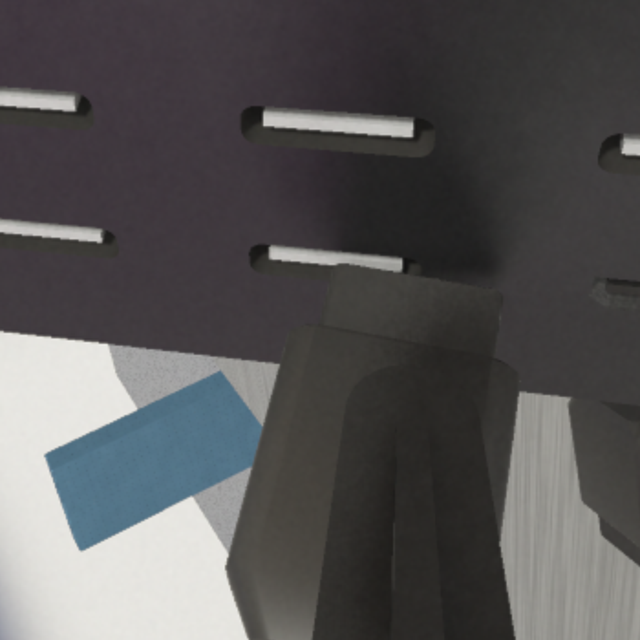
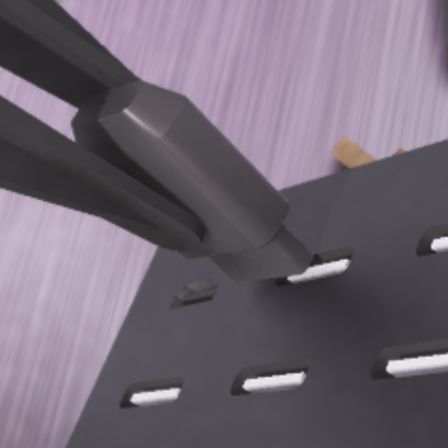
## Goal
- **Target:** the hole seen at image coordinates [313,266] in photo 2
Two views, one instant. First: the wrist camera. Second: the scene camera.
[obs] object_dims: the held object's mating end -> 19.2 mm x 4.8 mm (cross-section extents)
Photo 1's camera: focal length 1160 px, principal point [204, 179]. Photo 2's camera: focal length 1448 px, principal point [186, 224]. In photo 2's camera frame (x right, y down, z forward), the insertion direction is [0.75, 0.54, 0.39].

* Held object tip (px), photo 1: [416, 286]
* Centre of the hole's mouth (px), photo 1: [334, 266]
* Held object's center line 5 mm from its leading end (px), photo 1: [409, 322]
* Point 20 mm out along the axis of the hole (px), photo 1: [312, 412]
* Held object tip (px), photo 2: [273, 269]
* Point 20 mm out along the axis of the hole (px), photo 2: [226, 202]
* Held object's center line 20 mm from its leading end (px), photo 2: [198, 195]
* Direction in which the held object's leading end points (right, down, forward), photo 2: [0.65, 0.63, 0.42]
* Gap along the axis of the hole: 1.6 mm
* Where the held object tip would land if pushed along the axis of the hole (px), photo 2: [279, 273]
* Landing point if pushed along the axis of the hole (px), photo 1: [417, 275]
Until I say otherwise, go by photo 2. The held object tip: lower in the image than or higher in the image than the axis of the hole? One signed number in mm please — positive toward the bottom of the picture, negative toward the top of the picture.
4.4
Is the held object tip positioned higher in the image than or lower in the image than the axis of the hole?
Lower
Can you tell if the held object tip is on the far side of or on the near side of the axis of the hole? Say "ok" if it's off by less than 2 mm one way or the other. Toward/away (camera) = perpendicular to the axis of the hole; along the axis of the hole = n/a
Far side
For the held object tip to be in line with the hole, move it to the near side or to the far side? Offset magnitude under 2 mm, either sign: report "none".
Near side
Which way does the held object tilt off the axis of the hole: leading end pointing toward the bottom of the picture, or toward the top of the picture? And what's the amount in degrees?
8° down
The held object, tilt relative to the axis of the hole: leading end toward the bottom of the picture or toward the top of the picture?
Down
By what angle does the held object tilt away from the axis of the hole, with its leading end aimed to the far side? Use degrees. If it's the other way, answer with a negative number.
2
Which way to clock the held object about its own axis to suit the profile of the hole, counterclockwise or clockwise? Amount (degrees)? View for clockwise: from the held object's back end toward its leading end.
0°
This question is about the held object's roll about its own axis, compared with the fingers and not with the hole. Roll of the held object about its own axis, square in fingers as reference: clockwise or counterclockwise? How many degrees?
1° clockwise
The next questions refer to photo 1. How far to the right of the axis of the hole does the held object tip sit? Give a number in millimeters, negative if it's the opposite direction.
9.5
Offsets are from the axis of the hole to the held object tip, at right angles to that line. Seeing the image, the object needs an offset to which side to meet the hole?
The left
